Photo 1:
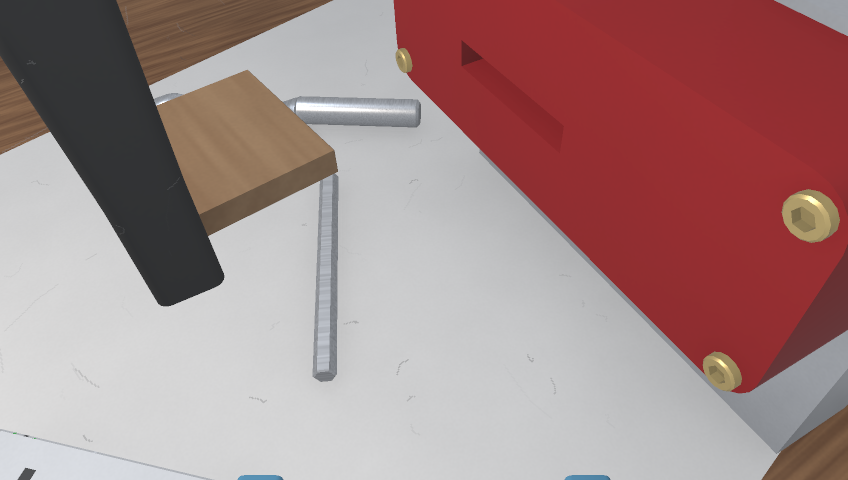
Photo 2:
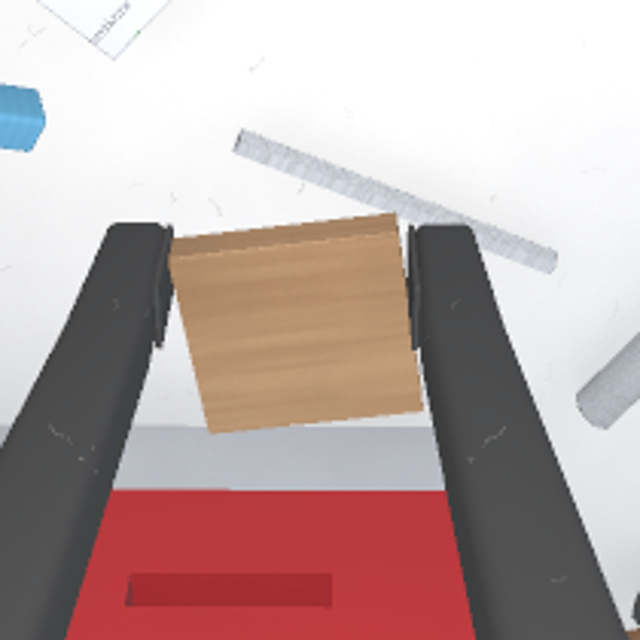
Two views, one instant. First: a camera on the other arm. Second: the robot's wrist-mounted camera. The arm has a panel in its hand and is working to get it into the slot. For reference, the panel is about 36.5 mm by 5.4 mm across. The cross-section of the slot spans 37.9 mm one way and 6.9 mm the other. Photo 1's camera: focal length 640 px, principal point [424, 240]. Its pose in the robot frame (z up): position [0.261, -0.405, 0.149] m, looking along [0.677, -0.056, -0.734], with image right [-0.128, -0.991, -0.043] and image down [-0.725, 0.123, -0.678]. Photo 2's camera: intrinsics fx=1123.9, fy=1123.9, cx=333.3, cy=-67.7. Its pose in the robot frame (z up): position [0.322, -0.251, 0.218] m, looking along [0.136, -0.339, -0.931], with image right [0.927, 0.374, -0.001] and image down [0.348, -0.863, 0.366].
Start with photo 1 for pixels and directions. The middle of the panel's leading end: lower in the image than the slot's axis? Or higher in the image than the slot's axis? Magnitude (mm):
higher, 11 mm
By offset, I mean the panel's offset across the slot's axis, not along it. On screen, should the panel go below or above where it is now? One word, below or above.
below
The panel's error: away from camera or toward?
Away from the camera.
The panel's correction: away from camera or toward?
Toward the camera.
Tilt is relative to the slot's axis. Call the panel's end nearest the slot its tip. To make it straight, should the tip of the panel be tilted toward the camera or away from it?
The tip should be tilted 7° toward the camera.
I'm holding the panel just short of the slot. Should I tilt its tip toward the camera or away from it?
Toward the camera.
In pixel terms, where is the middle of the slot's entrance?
[507, 93]
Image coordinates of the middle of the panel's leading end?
[290, 117]
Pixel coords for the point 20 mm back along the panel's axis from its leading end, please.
[201, 156]
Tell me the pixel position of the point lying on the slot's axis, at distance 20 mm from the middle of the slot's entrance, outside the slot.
[426, 123]
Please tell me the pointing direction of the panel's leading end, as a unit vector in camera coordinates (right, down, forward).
[0.80, -0.46, 0.39]
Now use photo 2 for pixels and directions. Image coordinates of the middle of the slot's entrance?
[229, 589]
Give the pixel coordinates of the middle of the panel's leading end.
[316, 411]
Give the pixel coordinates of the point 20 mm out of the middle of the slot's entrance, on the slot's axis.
[226, 509]
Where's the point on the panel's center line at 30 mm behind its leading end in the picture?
[289, 269]
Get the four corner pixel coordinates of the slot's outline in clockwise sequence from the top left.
[130, 572], [332, 573], [332, 607], [124, 606]
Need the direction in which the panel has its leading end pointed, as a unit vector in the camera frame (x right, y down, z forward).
[0.14, 0.92, 0.37]
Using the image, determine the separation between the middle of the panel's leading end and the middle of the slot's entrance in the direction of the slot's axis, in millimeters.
43 mm
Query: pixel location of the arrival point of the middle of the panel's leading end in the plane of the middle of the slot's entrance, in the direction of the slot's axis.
[316, 594]
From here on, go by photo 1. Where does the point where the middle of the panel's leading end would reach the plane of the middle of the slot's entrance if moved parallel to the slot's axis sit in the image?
[467, 55]
